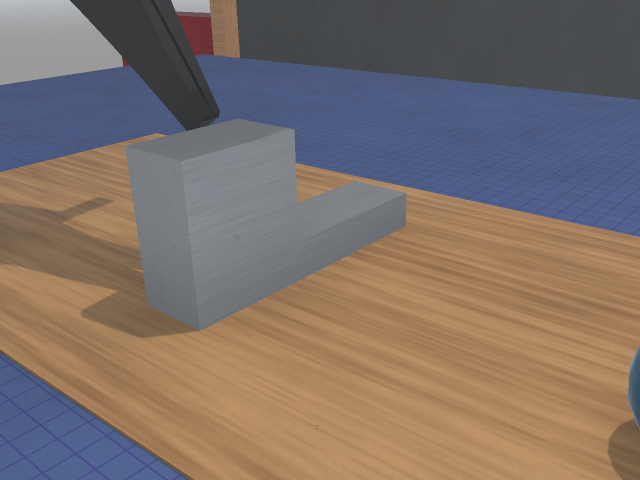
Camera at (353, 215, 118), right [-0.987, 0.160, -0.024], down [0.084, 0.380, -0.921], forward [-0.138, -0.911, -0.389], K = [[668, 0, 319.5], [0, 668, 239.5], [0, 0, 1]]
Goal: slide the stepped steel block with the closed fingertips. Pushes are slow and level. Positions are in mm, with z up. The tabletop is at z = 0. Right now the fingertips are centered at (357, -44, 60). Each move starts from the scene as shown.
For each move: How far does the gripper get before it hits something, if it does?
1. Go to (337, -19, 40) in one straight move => About 3 mm
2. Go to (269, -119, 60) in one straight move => All the way
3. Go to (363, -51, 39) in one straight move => All the way
